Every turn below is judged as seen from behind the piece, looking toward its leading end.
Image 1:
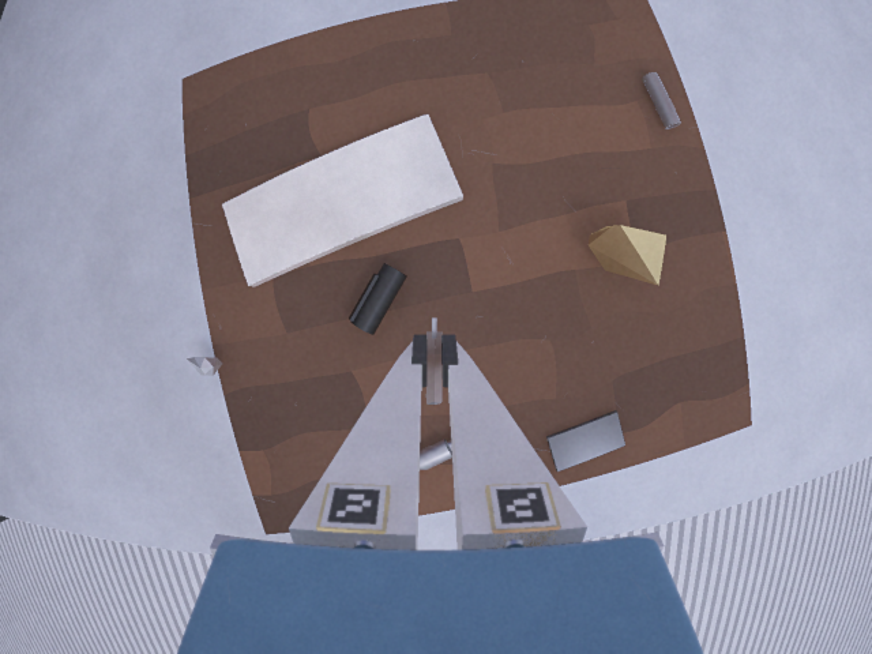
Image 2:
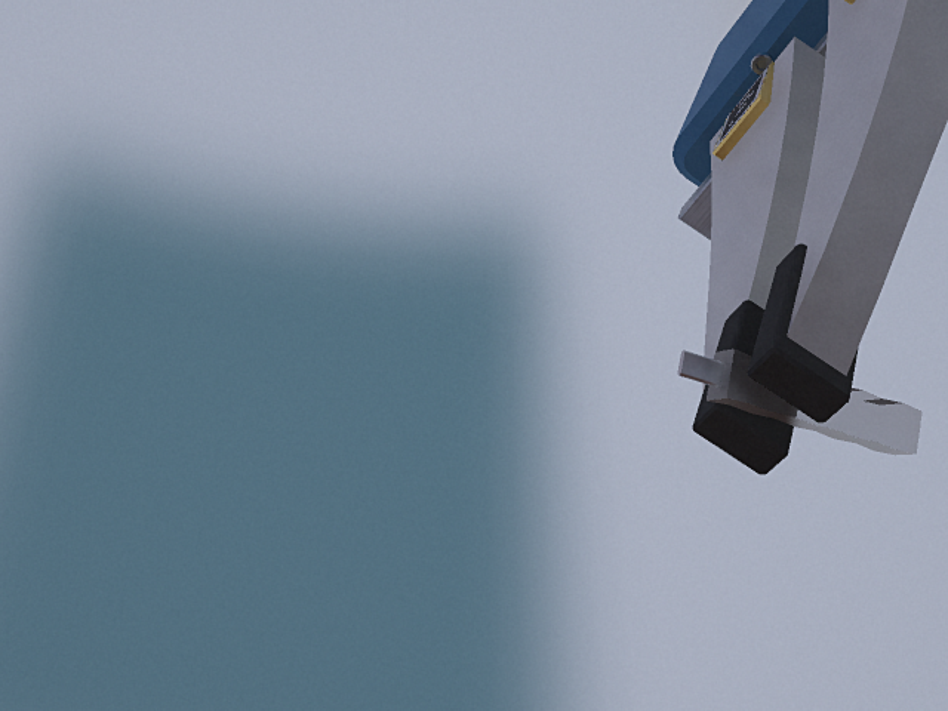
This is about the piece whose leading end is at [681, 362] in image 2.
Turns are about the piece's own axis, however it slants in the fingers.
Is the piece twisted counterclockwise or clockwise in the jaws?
counterclockwise
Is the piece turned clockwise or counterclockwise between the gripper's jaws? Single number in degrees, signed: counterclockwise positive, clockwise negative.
31.7
